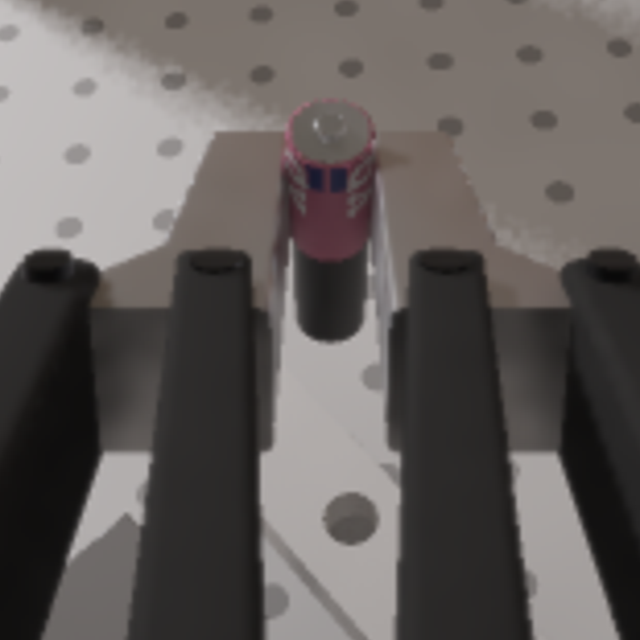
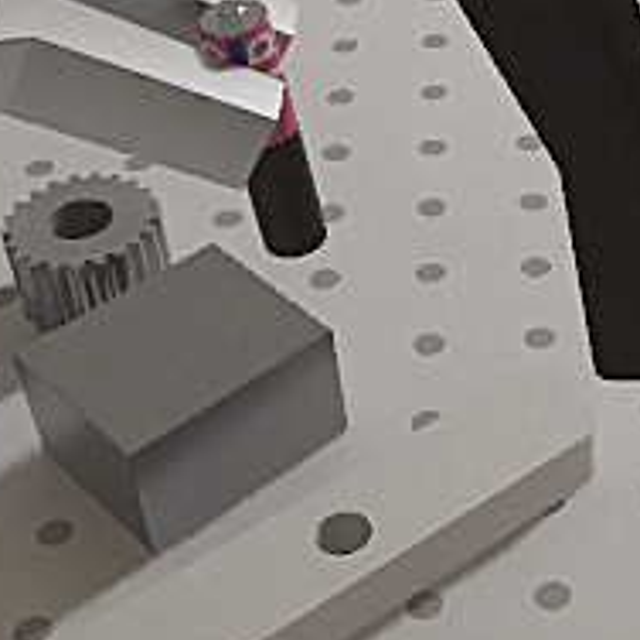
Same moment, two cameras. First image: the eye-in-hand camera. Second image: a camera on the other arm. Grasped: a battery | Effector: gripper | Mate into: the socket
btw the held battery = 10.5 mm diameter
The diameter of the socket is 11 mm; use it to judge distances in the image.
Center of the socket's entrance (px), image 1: (351, 518)
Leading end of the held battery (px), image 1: (330, 313)
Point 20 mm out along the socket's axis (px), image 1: (346, 472)
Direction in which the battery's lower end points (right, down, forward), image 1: [0.00, 0.57, 0.82]
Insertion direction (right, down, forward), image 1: [0.06, 0.62, 0.78]
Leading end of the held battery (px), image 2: (296, 238)
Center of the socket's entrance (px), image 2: (343, 533)
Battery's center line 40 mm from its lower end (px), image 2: (238, 38)
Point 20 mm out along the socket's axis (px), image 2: (330, 459)
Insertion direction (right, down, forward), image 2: [0.00, 0.76, 0.65]
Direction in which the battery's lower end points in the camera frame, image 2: [0.07, 0.72, 0.69]
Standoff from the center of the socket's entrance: 72 mm
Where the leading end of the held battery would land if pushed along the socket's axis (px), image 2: (347, 533)
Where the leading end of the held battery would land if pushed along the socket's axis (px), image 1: (351, 514)
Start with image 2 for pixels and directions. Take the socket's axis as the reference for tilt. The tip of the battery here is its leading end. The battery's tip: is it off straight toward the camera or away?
Away, by 2°.
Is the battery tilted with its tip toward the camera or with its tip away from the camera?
It's tilted 2° with its tip away from the camera.
